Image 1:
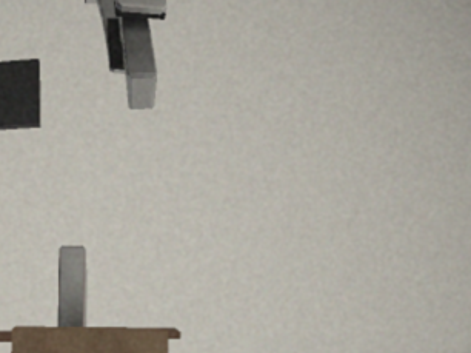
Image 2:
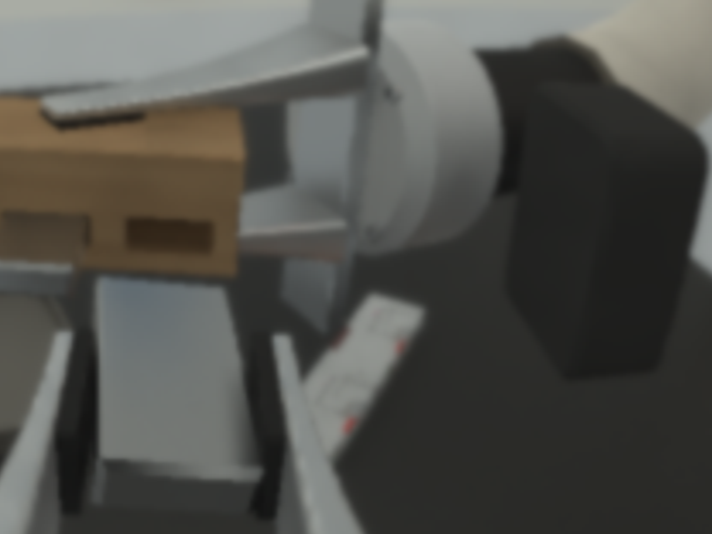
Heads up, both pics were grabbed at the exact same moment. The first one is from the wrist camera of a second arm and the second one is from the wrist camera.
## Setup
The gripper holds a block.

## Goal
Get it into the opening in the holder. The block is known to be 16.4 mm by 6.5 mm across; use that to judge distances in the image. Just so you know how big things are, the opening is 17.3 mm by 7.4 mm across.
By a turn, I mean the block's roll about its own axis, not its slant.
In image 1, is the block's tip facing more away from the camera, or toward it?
toward
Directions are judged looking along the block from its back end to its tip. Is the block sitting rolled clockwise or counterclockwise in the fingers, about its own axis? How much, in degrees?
clockwise, 7.6°
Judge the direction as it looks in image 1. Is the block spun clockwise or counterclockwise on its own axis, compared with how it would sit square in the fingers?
counterclockwise
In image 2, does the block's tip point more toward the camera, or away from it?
away
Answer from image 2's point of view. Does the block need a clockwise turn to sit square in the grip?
no
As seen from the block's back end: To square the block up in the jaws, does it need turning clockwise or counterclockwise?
counterclockwise
